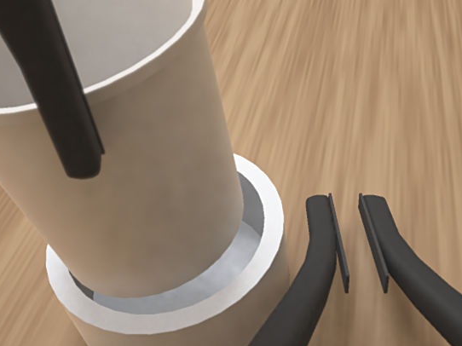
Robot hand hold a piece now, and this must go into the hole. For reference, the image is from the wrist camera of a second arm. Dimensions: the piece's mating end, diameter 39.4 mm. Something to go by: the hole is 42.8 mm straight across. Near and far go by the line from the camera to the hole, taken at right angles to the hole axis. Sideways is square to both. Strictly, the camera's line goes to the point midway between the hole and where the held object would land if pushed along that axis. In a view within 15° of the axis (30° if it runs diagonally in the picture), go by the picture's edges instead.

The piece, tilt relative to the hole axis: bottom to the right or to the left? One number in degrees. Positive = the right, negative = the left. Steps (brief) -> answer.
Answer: Bottom at (153, 216)
30 mm back along its center line: (103, 109)
If it were straight, that would be at (115, 107)
The difference has a component of 12.0 px to the left
At about 5.8 px/mm, that's 12.0 / 5.8 = 2.1 mm
Its back end leans asin(2.1 / 30) = 4° that way, so its bottom points to the right
Answer: 4
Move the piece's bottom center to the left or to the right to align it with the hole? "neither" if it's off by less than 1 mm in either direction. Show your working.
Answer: Bottom at (153, 216), hole at (165, 225)
Gap along the axis ≈ 1.5 mm
Pushed straight in, it lands at (155, 221)
Its miss has a component of 8.8 px to the left
Scale that way ≈ 4.75 px/mm
Offset = 8.8 / 4.75 = 1.9 mm
Answer: right
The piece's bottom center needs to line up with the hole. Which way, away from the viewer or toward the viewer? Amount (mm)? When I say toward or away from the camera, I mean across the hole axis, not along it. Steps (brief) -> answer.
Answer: Bottom at (153, 216), hole at (165, 225)
Gap along the axis ≈ 1.5 mm
Pushed straight in, it lands at (155, 221)
Its miss has a component of 6.8 px away from the viewer
Scale that way ≈ 3.41 px/mm
Offset = 6.8 / 3.41 = 2.0 mm
Answer: toward, 2.0 mm
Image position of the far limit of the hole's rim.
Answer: (144, 163)
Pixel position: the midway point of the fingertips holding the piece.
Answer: (92, 64)
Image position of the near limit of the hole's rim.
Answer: (193, 304)
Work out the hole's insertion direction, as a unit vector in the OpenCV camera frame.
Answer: [0.09, 0.73, 0.68]
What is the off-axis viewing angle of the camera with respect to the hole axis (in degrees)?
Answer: 42°
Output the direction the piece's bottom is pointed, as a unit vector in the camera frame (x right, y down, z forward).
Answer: [0.16, 0.72, 0.68]
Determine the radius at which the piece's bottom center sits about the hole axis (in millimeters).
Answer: 2.7 mm
